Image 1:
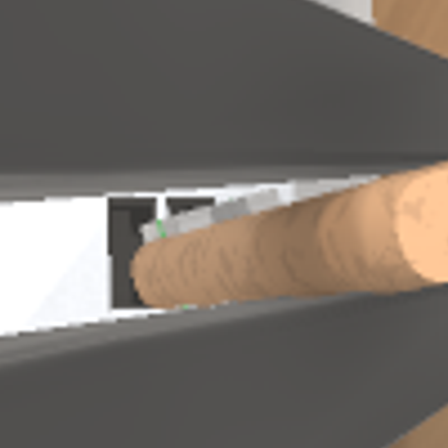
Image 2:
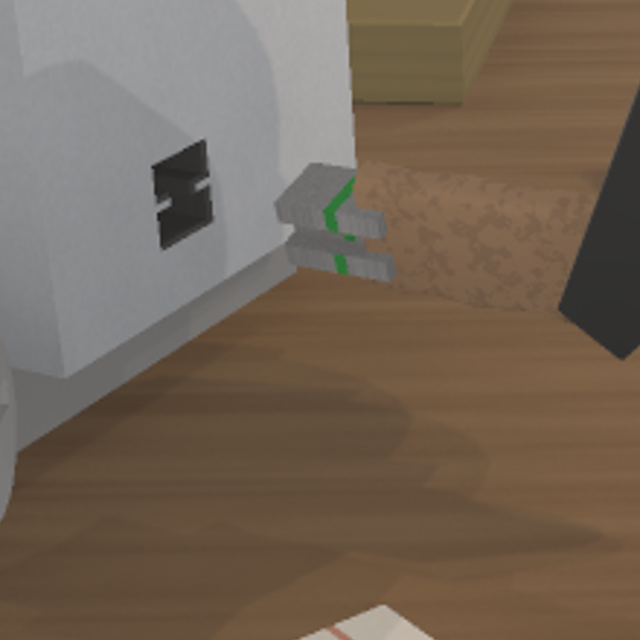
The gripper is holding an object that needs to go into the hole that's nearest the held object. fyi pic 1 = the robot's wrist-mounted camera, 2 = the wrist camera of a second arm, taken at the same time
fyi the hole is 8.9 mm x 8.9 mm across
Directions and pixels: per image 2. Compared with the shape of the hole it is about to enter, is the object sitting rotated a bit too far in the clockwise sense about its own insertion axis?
No
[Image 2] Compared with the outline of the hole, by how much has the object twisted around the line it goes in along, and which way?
Anticlockwise, 14°.
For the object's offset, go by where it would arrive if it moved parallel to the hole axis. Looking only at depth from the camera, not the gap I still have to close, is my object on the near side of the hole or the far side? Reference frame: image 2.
It's on the near side.
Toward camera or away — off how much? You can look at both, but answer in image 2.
1.4 mm toward the camera.
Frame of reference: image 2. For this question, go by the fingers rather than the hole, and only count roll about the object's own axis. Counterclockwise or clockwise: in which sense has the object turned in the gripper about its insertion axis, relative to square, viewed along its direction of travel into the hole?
Counterclockwise
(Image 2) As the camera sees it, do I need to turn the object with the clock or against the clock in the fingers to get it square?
with
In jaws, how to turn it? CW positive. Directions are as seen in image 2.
+9°
